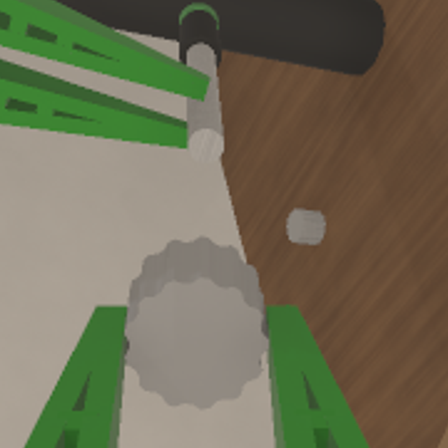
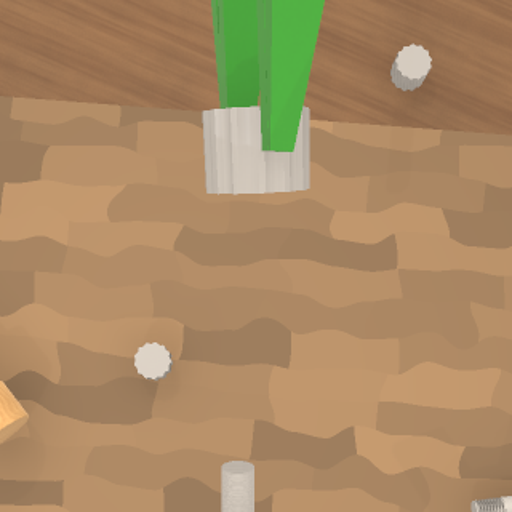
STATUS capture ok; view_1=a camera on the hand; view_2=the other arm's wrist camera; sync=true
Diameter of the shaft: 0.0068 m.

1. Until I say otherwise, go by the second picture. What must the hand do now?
Tilt the grasped knob's tail end 2° right, pivoting on its leading end. Move the grasped knob 3.7 mm left and 1.4 mm away from the camera. Then slide it straight on.
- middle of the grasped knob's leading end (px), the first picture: (196, 298)
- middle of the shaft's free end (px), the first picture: (206, 146)
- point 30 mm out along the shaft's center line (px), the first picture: (209, 209)
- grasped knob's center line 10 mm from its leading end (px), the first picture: (196, 330)
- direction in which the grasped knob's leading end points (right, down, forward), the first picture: [-0.03, -0.26, 0.97]
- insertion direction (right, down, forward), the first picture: [-0.04, -0.30, 0.95]
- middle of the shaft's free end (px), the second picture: (237, 467)
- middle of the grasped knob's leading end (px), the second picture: (257, 190)
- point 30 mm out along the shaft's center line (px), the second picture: (237, 322)
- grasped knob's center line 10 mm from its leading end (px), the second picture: (256, 133)
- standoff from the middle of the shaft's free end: 54.8 mm
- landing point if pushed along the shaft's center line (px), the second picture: (255, 469)
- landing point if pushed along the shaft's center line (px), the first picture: (192, 161)
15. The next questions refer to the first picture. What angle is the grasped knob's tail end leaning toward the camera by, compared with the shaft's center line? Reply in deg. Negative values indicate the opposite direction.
3
